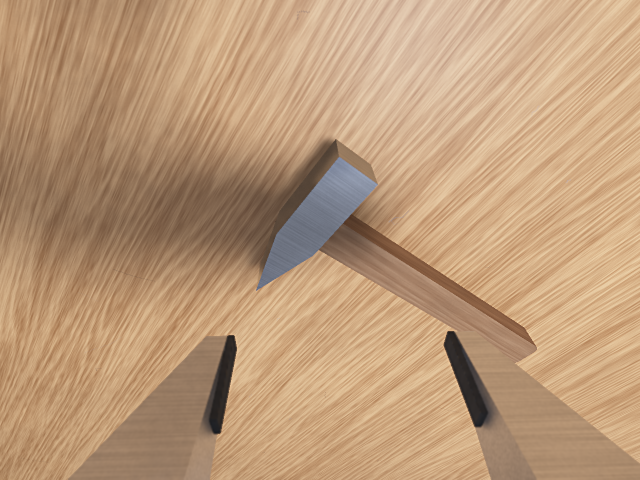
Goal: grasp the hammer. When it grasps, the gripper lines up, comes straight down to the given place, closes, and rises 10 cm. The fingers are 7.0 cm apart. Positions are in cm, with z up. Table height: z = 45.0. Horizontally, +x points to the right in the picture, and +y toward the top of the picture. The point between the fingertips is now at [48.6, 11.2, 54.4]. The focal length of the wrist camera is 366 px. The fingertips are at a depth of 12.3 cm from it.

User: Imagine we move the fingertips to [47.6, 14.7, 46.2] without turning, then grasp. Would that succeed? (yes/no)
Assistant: no
